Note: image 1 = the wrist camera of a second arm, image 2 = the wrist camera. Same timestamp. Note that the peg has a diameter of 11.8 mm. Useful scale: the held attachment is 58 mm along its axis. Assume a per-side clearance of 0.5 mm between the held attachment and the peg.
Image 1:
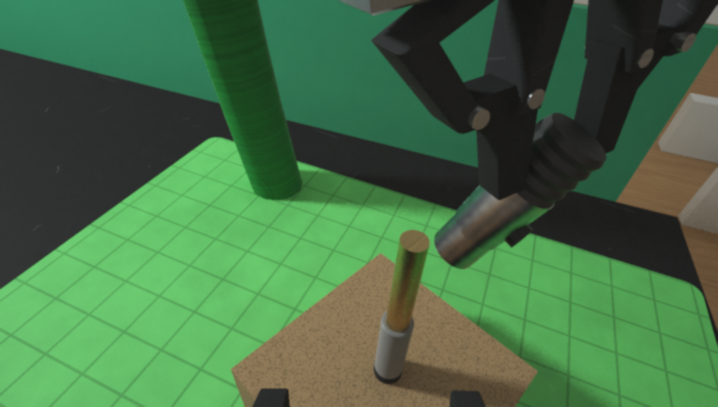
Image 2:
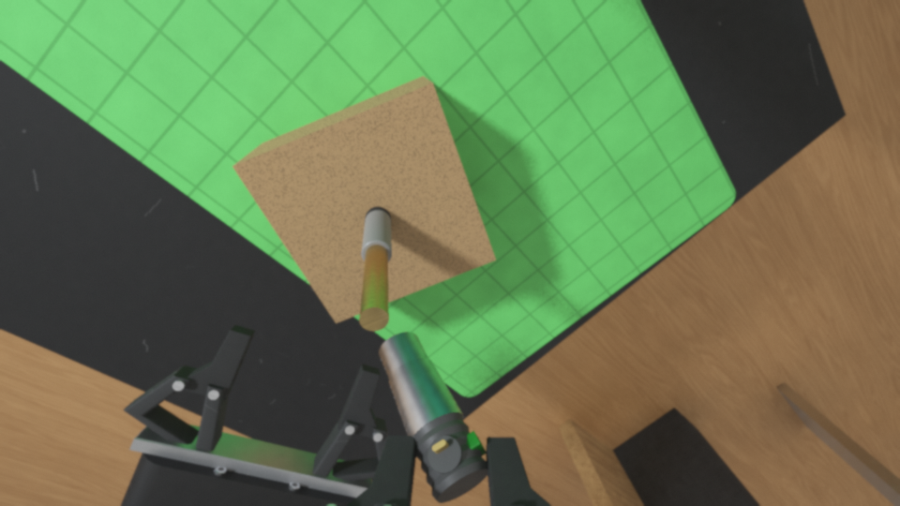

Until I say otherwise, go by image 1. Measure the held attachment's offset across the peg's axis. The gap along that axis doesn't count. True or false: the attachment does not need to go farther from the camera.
False
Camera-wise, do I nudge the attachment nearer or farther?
farther
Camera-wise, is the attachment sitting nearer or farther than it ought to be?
nearer
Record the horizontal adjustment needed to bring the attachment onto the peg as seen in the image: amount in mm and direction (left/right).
15 mm left
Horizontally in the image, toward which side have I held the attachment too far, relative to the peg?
The right.
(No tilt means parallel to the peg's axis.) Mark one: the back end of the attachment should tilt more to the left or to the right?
left
